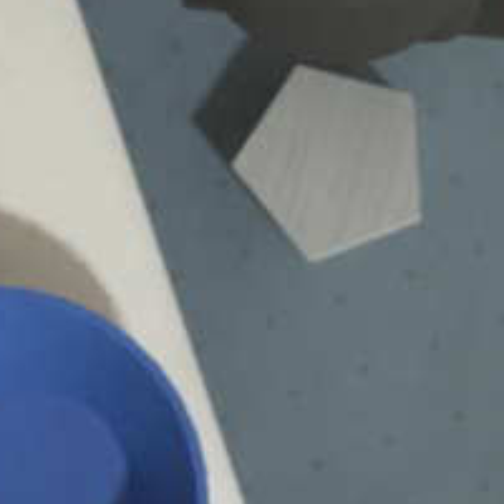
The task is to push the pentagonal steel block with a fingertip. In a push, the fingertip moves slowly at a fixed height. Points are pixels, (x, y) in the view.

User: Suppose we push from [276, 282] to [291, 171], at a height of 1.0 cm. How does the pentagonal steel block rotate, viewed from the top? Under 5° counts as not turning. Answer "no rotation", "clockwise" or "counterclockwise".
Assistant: clockwise
